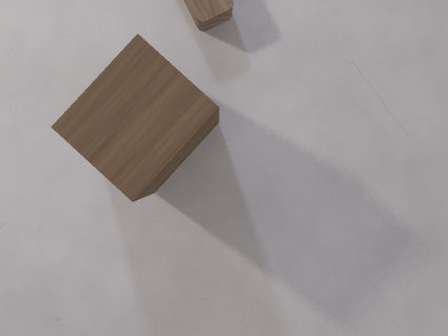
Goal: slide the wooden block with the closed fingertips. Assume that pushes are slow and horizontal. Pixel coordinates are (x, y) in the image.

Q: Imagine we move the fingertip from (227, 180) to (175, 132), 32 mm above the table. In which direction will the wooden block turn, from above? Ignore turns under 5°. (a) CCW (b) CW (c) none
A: a
